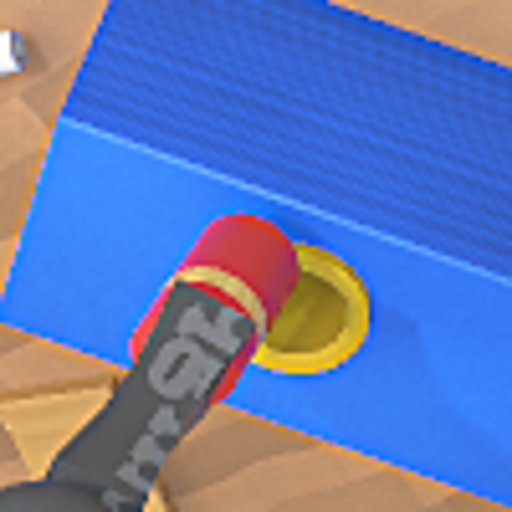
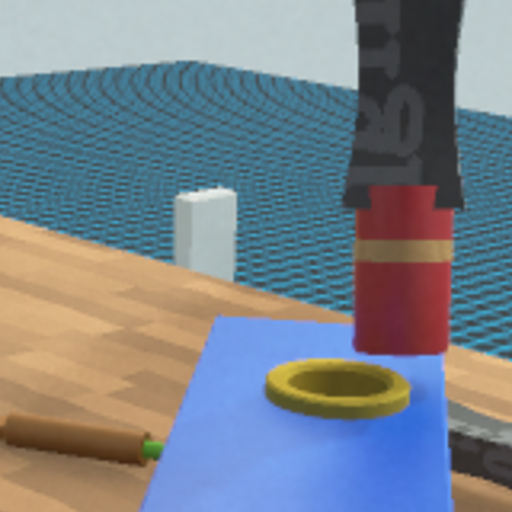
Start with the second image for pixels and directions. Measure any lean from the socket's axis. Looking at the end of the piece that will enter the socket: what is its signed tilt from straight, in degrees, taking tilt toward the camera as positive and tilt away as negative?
11°

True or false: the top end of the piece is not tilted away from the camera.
False

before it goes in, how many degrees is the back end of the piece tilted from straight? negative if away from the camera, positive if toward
-11°

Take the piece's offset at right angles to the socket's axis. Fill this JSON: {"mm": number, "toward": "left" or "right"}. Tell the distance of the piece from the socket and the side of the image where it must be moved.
{"mm": 8.3, "toward": "left"}

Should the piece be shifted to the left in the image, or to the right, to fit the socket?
It should be shifted to the left.

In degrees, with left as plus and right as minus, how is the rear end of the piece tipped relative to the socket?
+3°

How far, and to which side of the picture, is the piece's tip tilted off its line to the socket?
3° to the right

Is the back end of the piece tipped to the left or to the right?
left

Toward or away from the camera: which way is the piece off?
Away from the camera

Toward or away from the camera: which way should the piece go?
Toward the camera

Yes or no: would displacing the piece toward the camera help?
Yes
